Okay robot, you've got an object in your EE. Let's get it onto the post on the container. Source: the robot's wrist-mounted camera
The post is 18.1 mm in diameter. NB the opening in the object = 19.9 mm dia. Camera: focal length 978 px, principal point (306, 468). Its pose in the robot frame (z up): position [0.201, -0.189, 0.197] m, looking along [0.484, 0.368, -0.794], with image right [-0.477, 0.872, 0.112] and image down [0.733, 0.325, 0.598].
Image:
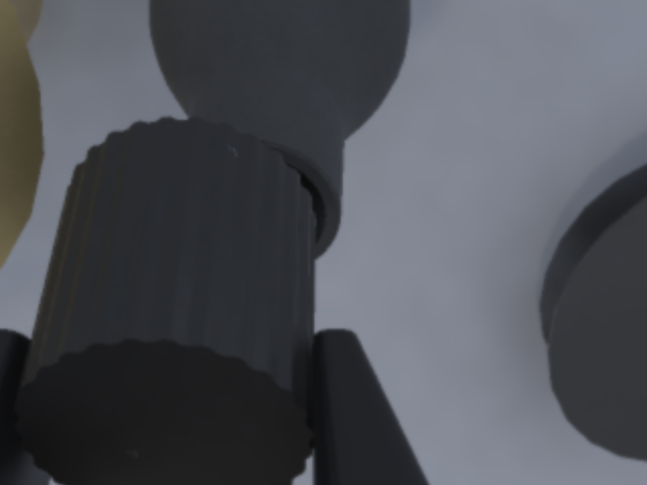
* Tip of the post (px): (256, 214)
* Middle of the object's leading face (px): (191, 224)
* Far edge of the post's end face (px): (245, 276)
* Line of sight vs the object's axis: 41°
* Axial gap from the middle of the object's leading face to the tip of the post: 8 mm
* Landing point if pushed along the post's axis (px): (200, 176)

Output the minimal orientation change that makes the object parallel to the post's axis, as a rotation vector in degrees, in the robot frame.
[2, 0, -1]

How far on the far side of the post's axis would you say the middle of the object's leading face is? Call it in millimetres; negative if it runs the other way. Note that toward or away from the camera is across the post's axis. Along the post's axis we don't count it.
-4

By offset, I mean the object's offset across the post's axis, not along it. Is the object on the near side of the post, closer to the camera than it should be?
Yes

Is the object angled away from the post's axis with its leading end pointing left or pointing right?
Left

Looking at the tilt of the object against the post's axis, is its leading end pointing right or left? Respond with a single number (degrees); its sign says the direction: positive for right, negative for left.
-2

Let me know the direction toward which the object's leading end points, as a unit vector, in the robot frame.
[-0.32, -0.04, -0.95]

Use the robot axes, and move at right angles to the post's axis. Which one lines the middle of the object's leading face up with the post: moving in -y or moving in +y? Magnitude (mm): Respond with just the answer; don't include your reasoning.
+y, 7 mm

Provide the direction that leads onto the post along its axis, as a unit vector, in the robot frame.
[-0.32, 0.00, -0.95]
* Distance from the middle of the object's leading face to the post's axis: 7 mm
